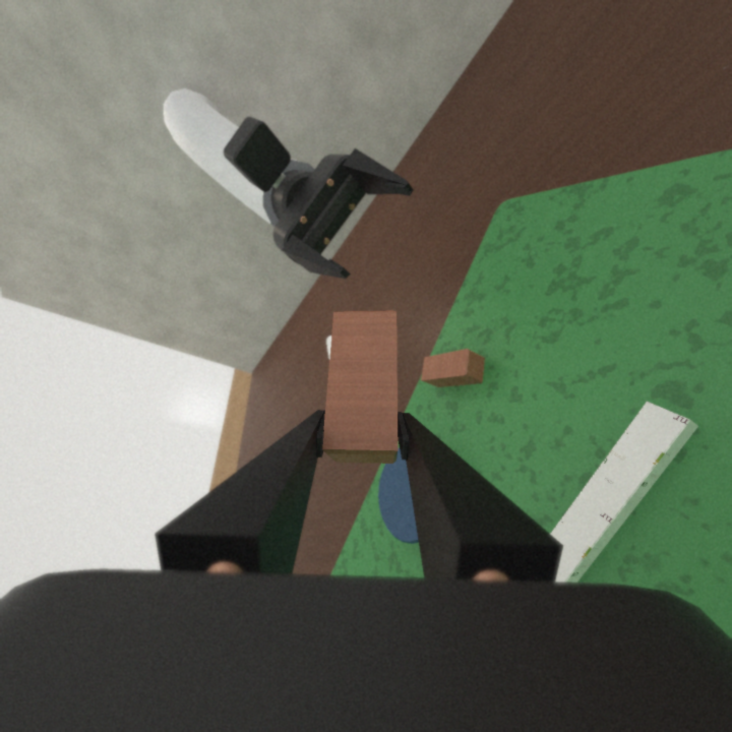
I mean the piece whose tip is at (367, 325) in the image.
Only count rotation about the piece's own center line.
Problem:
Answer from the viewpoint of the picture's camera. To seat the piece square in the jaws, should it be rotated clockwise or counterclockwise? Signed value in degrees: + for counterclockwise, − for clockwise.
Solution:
-5
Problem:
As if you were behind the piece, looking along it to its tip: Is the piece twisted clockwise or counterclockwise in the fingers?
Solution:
Counterclockwise
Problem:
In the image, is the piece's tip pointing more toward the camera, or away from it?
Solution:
Away
